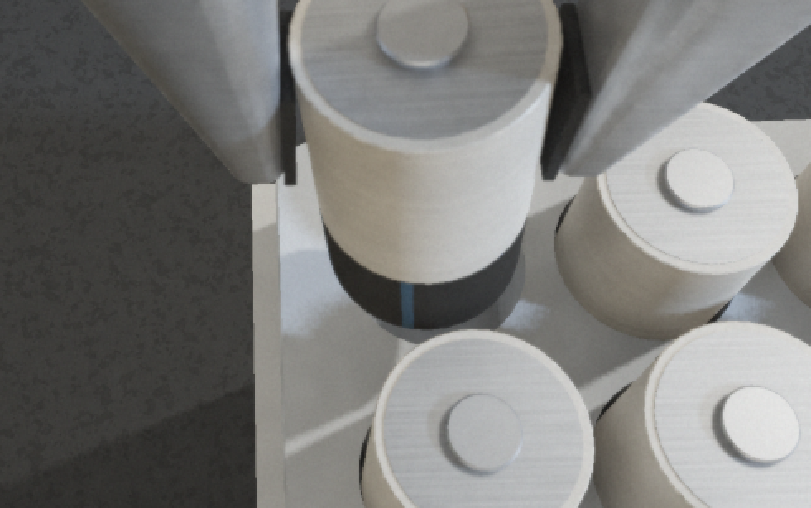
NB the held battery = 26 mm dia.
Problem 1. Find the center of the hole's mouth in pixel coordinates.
[434, 260]
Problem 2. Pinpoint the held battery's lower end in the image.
[422, 239]
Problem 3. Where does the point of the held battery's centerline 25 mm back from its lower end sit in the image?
[422, 154]
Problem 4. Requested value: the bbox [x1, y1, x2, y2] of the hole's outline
[345, 181, 525, 346]
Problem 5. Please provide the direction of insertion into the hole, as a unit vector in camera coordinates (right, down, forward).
[0.04, 0.49, 0.87]
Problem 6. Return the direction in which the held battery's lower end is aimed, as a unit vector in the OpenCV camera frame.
[0.13, 0.48, 0.87]
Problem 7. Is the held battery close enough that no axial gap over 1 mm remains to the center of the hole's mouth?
no
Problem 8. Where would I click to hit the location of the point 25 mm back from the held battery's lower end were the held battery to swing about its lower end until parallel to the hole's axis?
[442, 153]
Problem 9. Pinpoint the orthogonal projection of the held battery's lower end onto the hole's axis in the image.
[448, 210]
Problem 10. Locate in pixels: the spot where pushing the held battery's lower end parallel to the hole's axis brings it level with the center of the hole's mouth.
[411, 287]
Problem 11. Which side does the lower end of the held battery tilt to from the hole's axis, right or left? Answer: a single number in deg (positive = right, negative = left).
5
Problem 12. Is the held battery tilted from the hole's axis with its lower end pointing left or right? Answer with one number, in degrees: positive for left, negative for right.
-5
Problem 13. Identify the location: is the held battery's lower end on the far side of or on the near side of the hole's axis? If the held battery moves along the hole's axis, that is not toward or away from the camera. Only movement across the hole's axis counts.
near side
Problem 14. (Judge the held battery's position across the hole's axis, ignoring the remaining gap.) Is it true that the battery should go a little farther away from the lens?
Yes
